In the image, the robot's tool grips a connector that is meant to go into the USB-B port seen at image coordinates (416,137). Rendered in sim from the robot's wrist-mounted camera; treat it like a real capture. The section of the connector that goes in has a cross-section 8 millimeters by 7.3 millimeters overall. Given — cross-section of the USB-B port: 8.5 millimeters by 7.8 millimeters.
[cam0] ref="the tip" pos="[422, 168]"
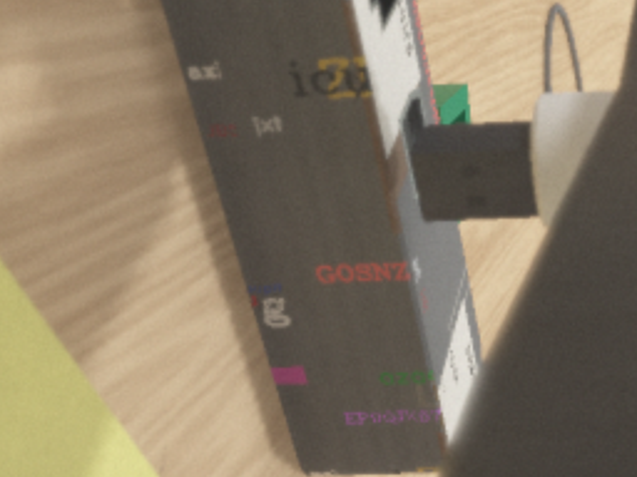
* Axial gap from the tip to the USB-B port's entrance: 0.0032 m
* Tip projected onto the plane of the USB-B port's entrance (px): [391, 169]
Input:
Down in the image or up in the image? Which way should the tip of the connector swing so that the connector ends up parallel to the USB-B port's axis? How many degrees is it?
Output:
0°
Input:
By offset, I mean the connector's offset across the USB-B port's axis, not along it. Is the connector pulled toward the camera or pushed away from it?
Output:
pulled
